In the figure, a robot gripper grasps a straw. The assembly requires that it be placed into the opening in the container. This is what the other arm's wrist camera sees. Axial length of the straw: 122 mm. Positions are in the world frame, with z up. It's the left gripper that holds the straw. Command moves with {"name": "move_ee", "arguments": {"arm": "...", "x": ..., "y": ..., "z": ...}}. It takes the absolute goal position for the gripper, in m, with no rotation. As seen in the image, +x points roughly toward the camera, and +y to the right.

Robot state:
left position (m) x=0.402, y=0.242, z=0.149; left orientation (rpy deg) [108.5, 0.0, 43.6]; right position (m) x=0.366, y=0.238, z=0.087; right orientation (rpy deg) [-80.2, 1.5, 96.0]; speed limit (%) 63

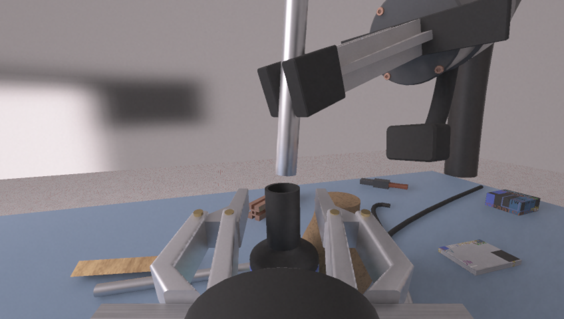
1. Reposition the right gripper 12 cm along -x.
{"name": "move_ee", "arguments": {"arm": "right", "x": 0.246, "y": 0.238, "z": 0.087}}
